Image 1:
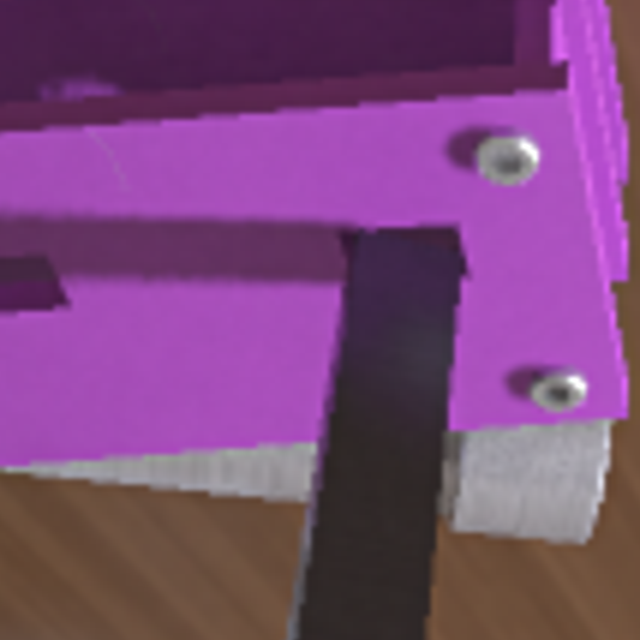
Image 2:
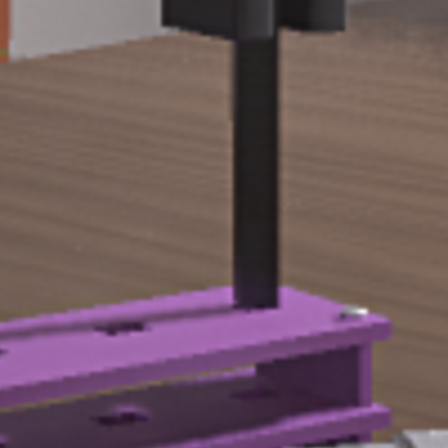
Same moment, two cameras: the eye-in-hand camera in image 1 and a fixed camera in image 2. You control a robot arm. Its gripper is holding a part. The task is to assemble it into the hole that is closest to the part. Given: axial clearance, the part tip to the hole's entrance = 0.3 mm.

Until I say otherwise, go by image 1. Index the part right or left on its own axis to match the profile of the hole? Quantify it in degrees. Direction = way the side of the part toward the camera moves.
left, 25 degrees
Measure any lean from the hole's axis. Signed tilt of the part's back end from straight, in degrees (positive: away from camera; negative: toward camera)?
-2°
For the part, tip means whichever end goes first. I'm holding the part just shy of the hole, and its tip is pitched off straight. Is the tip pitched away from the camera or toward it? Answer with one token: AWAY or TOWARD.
AWAY
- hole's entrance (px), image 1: (405,254)
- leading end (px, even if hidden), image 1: (405,257)
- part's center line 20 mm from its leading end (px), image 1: (381,442)
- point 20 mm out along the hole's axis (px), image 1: (381,447)
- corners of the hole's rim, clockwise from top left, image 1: (336,231), (457,222), (471,276), (354,285)
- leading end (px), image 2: (256,305)
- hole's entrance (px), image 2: (256,306)
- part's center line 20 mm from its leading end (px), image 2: (256,202)
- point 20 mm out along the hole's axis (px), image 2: (258,204)
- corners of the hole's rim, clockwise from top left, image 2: (227,306), (264,300), (285,306), (247,312)
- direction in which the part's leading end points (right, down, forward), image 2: [0.00, 1.00, -0.04]
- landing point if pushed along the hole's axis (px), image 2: (256,306)
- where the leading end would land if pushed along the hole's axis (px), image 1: (405,254)
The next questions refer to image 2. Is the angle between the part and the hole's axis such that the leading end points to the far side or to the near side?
near side
